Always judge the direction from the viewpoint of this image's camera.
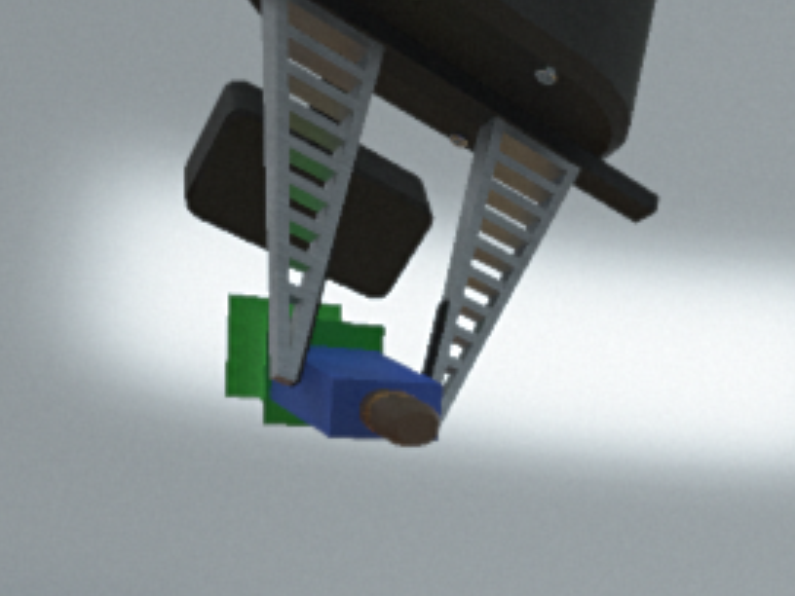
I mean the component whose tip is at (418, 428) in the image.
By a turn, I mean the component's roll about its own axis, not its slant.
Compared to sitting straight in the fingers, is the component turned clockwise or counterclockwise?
counterclockwise
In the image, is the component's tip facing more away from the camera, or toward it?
toward
